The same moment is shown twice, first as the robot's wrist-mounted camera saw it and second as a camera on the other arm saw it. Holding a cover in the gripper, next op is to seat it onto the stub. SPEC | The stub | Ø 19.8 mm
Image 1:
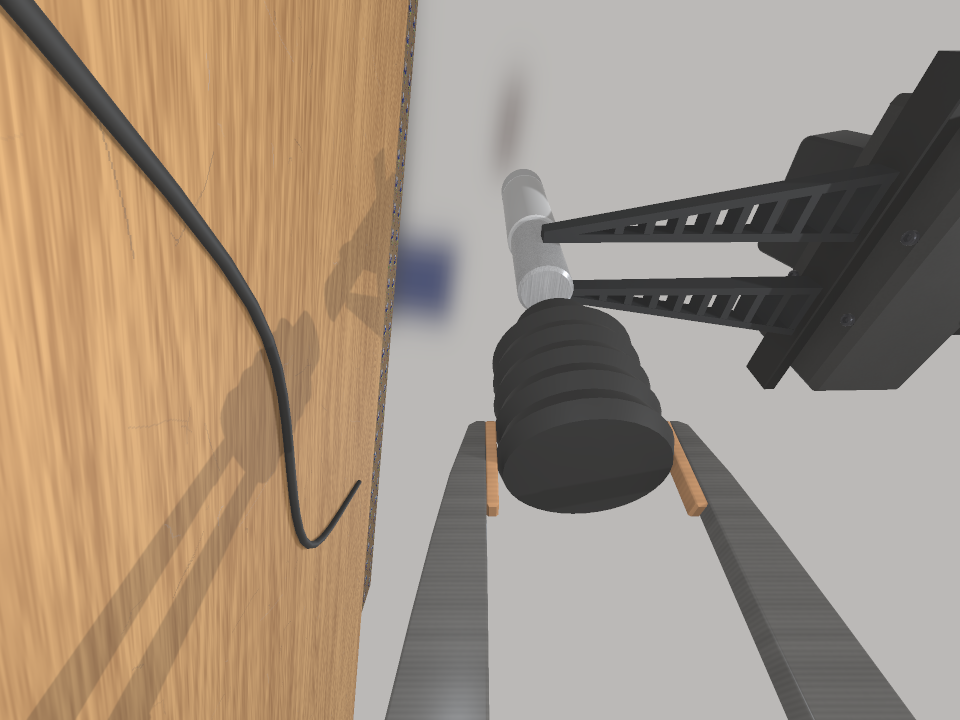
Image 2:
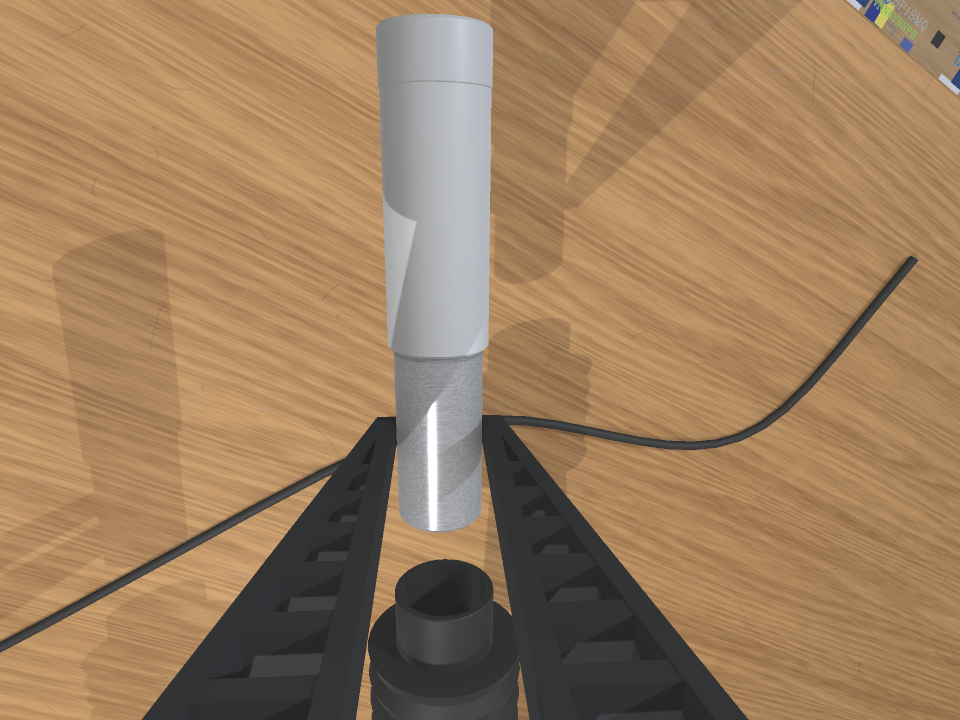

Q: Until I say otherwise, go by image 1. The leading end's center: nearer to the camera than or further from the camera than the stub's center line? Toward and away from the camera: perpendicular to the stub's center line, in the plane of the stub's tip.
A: Further
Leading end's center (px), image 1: (553, 330)
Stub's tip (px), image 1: (545, 292)
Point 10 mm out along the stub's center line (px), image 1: (549, 308)
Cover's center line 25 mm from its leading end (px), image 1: (566, 387)
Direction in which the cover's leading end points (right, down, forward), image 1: [0.00, -0.66, 0.75]
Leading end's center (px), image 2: (444, 587)
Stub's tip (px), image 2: (440, 512)
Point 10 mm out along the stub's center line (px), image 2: (440, 549)
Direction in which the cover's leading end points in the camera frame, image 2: [0.01, -0.96, -0.29]
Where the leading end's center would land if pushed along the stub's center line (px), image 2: (443, 512)
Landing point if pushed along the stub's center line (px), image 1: (545, 294)
